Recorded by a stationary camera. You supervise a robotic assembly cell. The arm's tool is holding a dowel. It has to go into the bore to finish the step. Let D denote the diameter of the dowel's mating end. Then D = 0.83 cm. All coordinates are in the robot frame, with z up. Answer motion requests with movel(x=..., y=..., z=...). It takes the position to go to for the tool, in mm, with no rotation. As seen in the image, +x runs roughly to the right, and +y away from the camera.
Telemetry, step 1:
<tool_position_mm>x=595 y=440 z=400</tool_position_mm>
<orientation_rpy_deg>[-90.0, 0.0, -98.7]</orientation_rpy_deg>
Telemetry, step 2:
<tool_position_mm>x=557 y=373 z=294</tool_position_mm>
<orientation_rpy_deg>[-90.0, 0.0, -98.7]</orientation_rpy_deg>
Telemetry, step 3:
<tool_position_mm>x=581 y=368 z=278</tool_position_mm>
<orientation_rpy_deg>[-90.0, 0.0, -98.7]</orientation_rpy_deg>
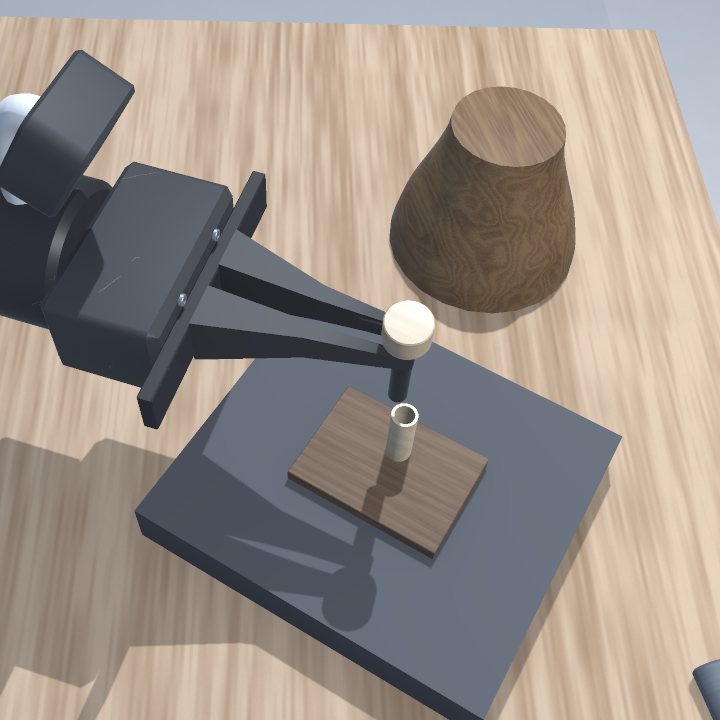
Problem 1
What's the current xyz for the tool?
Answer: x=581 y=368 z=278

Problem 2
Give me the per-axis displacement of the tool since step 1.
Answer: x=-14 y=-72 z=-122
